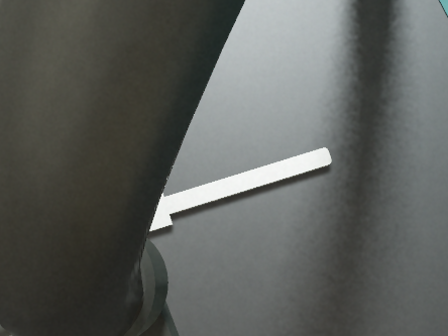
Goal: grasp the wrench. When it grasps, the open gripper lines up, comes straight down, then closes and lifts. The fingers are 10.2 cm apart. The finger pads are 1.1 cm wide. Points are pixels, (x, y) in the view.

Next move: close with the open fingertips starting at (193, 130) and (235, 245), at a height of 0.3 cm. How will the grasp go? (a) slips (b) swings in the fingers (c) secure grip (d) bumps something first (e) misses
c
